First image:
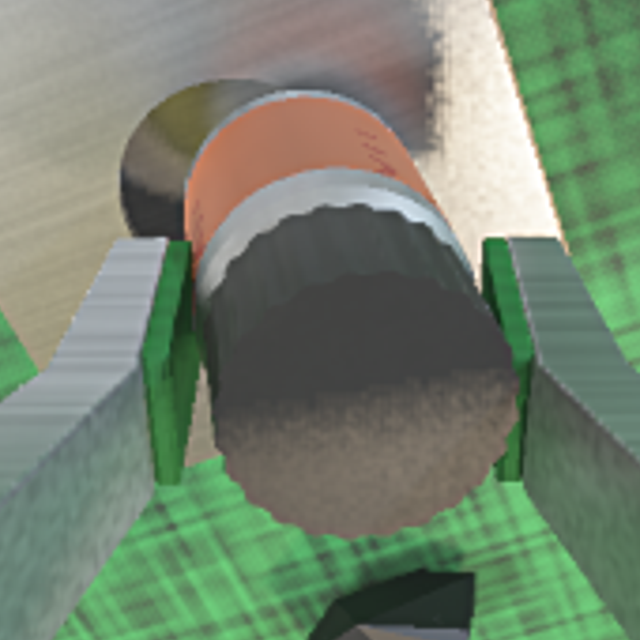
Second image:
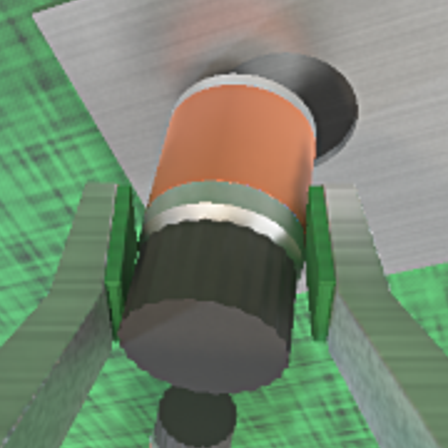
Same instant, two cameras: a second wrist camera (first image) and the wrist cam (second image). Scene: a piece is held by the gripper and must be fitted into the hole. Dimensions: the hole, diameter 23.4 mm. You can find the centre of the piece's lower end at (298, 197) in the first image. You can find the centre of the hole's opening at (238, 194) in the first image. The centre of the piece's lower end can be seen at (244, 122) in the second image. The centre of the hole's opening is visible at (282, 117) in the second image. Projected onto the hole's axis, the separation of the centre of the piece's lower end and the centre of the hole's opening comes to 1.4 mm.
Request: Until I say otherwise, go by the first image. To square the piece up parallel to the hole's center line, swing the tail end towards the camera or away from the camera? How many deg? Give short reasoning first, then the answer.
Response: Leading end at (298, 197)
30 mm back along its center line: (344, 338)
If it were straight, that would be at (300, 367)
The difference has a component of 28.8 px towards the camera
At about 11.07 px/mm, that's 28.8 / 11.07 = 2.6 mm
Its tail end leans asin(2.6 / 30) = 5° that way, so its leading end points away from the camera
Final answer: Away, 5 degrees

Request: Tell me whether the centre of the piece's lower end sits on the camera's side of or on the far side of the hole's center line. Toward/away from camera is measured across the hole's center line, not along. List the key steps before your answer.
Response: The first image: leading end at (298, 197), hole at (238, 194)
The second image: leading end at (244, 122), hole at (282, 117)
Let g be the gap along the axis, d the offset away from the first image's camera, and s the offset to the right in the first image
s ≈ 5.9 mm
In the first image it looks -0.3 mm out along the axis: 0.43 g + 0.9 d - 0.05 s = -0.3
In the second image it looks 0.6 mm out along the axis: 0.61 g - 0.78 d - 0.13 s = 0.6
Solving: g = 1.4 mm, d = -0.7 mm
Final answer: Camera's side

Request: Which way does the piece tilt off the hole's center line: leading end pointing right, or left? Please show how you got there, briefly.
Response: Leading end at (298, 197)
30 mm back along its center line: (344, 338)
If it were straight, that would be at (300, 367)
The difference has a component of 41.8 px right
At about 13.13 px/mm, that's 41.8 / 13.13 = 3.2 mm
Its tail end leans asin(3.2 / 30) = 6° that way, so its leading end points left
Final answer: Left

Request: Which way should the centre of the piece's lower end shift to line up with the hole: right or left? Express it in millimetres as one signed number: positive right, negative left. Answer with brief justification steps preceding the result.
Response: Leading end at (298, 197), hole at (238, 194)
Gap along the axis ≈ 1.4 mm
Pushed straight in, it lands at (298, 191)
Its miss has a component of 60.0 px right
Scale that way ≈ 10.22 px/mm
Offset = 60.0 / 10.22 = 5.9 mm
Final answer: -5.9
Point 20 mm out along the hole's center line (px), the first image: (229, 296)
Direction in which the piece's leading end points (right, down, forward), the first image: [-0.15, -0.48, 0.86]
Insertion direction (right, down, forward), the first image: [-0.04, -0.55, 0.83]
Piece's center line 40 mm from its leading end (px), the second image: (204, 342)
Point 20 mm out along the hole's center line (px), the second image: (286, 205)
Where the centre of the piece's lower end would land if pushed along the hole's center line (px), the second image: (244, 117)

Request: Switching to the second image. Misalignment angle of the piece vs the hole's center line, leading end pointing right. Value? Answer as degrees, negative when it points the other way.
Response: 7

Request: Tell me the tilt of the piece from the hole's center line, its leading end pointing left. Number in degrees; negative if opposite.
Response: -7
